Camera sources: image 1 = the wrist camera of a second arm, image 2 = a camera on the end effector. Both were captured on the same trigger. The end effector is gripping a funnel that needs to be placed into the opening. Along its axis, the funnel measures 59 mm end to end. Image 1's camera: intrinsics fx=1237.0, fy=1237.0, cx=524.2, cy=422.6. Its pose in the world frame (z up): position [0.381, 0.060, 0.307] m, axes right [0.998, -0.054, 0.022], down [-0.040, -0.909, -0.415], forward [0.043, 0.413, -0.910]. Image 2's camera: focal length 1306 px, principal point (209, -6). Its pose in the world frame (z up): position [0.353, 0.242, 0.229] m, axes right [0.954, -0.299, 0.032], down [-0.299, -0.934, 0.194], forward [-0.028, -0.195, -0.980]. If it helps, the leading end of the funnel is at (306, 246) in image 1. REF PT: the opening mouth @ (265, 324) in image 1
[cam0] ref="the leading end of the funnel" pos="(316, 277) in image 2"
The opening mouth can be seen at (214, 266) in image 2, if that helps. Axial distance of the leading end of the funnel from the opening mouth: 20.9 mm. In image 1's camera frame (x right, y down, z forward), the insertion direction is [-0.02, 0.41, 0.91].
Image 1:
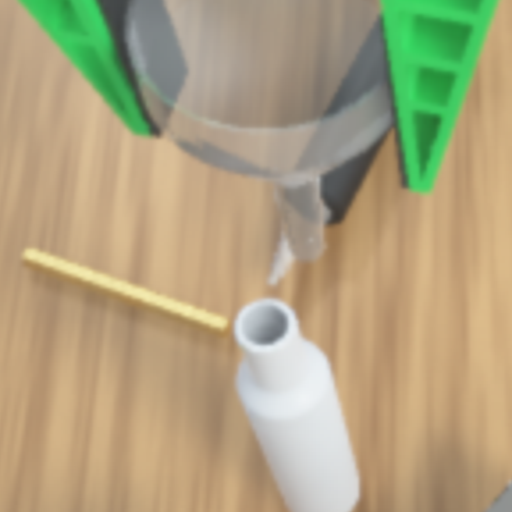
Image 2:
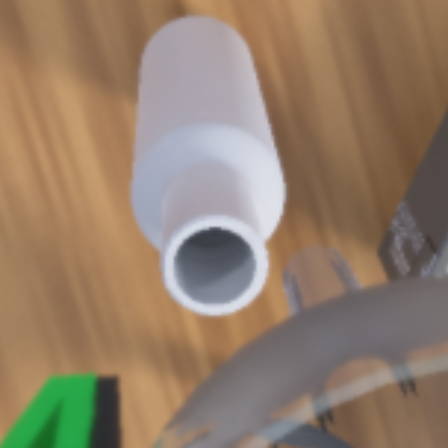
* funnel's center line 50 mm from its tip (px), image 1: (275, 62)
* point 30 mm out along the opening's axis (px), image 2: (226, 397)
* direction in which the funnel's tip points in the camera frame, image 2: [-0.07, -0.17, 0.98]
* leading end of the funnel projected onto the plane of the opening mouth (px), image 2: (295, 202)
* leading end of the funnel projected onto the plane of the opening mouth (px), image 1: (321, 303)
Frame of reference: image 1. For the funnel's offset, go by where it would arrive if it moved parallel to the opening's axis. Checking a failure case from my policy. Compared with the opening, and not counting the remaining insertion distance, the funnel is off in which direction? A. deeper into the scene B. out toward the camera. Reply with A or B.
A
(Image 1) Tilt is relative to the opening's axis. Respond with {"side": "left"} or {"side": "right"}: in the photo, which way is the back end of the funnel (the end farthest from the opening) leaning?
{"side": "right"}
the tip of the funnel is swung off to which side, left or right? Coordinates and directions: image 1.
left
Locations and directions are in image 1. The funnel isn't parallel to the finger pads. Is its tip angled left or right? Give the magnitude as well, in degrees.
left, 2.3°
